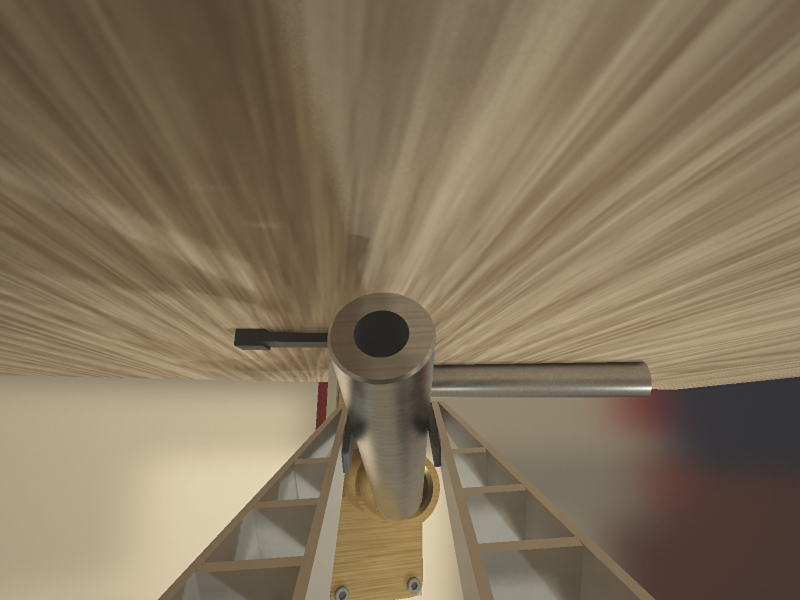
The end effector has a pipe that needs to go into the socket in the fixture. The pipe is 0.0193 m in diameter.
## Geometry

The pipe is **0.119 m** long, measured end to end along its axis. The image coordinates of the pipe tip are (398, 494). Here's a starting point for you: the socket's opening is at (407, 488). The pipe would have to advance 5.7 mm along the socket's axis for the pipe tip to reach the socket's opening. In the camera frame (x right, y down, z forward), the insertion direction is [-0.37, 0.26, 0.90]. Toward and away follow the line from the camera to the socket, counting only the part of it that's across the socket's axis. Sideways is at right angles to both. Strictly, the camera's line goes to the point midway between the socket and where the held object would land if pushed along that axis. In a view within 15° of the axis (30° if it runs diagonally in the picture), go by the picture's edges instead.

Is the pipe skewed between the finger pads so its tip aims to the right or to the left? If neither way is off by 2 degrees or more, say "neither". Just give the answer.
neither
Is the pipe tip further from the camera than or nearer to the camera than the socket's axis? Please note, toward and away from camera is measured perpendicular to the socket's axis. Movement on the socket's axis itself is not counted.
nearer
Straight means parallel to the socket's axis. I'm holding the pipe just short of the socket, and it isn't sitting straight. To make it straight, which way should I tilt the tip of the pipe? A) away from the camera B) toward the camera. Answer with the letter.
B
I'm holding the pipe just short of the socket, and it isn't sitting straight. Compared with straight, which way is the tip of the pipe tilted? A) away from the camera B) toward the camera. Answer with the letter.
A
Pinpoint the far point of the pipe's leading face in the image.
(421, 500)
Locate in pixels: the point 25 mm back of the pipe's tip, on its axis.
(396, 476)
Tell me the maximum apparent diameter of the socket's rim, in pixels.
53 px
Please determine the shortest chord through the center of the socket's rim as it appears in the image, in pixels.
45 px
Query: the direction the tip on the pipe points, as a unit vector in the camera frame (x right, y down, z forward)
[0.02, 0.60, 0.80]
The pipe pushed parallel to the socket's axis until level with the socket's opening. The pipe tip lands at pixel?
(393, 491)
